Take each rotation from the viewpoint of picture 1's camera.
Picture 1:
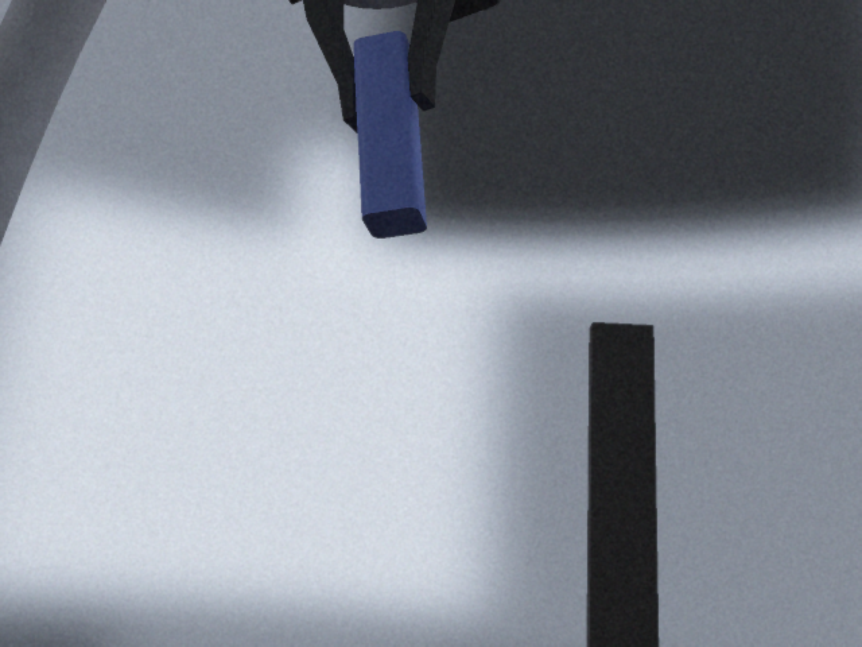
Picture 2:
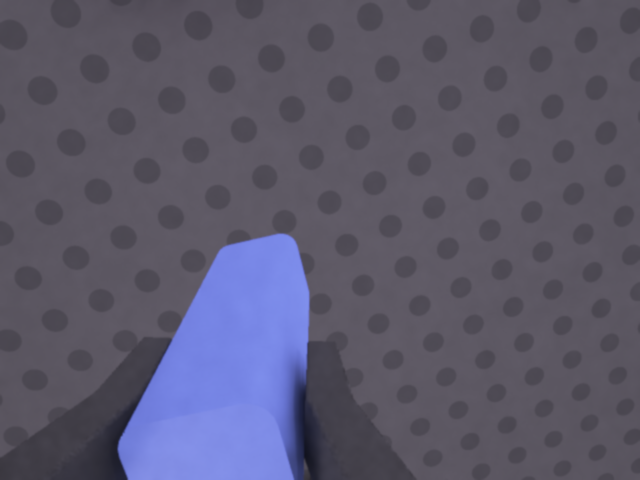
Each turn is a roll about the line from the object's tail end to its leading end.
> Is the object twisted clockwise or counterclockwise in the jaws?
Clockwise
